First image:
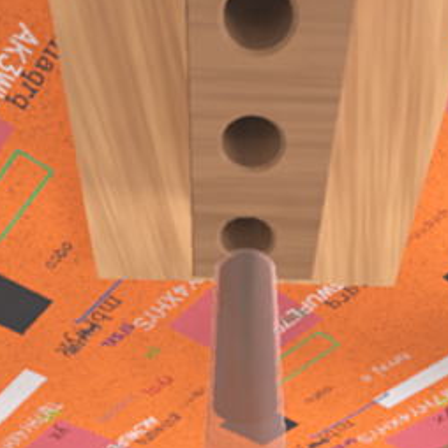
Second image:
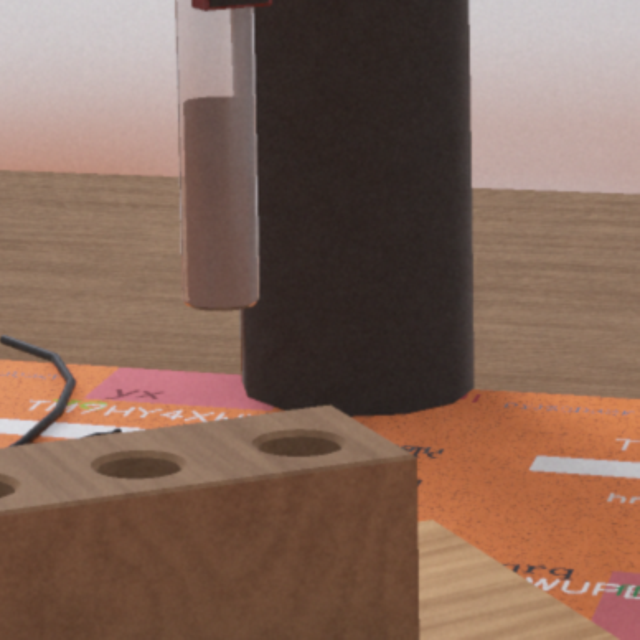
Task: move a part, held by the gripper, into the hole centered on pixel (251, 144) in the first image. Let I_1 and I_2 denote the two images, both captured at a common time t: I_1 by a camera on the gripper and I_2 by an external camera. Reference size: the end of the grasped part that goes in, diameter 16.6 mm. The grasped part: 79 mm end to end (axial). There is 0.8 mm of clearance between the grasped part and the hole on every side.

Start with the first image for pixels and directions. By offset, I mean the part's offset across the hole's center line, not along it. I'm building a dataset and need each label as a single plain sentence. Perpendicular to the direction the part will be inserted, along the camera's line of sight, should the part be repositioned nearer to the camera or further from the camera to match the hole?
It should be repositioned nearer to the camera.

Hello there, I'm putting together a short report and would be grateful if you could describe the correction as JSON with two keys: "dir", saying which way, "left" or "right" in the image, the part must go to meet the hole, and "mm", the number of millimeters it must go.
{"dir": "right", "mm": 2.1}

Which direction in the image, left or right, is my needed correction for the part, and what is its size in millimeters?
Right, 2.1 mm

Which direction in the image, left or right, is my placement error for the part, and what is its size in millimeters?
Left, 2.1 mm
